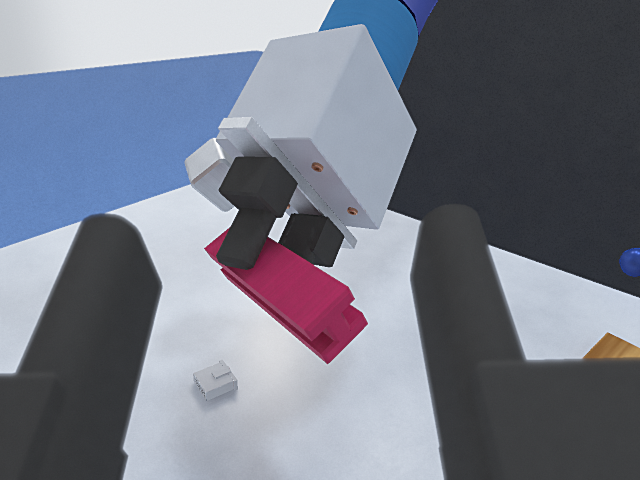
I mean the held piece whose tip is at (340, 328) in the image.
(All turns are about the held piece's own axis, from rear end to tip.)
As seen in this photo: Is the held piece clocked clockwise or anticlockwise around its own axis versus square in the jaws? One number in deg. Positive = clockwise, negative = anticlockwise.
14
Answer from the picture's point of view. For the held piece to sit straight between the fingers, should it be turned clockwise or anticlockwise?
Anticlockwise
